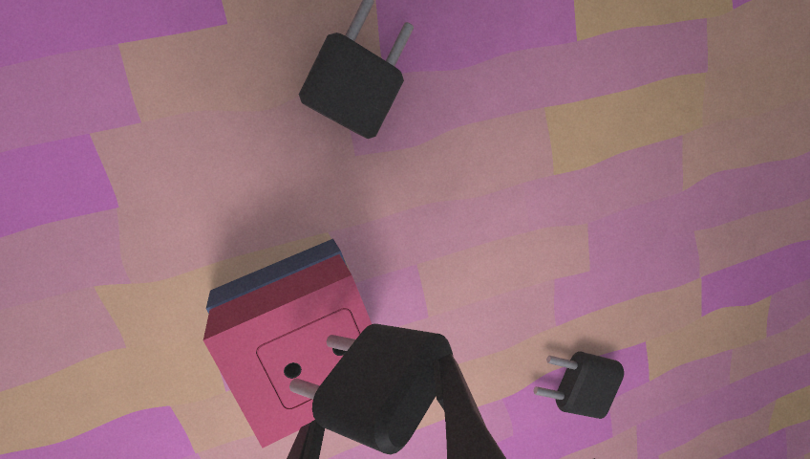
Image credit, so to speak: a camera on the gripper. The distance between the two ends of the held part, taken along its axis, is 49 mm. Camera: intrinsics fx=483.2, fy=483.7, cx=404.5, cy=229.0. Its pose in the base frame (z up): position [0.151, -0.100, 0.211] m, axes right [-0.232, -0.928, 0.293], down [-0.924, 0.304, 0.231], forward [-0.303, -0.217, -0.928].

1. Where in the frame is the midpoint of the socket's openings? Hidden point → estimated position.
(317, 359)
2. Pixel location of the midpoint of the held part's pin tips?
(313, 362)
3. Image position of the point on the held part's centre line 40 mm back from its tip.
(397, 385)
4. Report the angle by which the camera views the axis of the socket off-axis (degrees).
29°
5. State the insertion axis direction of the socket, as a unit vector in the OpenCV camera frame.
[-0.29, -0.23, 0.93]
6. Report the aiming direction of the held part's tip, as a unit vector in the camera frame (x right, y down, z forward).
[-0.72, 0.03, 0.69]
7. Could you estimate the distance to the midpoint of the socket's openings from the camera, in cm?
18.7 cm
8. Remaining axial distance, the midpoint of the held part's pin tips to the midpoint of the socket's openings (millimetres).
14.2 mm
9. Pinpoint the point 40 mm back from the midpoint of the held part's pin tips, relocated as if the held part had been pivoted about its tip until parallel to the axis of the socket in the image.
(331, 436)
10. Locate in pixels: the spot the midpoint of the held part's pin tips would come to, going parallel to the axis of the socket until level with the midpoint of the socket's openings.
(308, 343)
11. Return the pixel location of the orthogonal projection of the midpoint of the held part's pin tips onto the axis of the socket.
(322, 379)
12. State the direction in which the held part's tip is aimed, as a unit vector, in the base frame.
[-0.06, 0.53, -0.85]
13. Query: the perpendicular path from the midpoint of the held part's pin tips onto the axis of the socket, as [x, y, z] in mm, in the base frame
[-7.4, -1.0, 0.0]
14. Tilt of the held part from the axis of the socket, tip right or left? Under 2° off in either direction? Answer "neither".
left
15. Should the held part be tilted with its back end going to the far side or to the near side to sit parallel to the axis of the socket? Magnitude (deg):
far side, 7°
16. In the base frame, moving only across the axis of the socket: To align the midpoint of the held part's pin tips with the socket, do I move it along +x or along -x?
-x
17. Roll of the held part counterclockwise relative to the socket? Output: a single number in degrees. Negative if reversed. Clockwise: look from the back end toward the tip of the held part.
12
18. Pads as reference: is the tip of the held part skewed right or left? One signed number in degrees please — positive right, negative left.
-49
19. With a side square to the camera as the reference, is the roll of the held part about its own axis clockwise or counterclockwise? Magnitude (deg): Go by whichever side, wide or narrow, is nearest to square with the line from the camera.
clockwise, 28°
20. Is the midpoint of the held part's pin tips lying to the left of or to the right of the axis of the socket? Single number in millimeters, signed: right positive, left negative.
-1.5
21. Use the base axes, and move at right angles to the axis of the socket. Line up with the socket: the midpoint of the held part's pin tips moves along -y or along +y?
-y
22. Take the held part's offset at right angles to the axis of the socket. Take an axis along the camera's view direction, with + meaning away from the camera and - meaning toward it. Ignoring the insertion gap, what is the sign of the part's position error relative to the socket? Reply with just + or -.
-
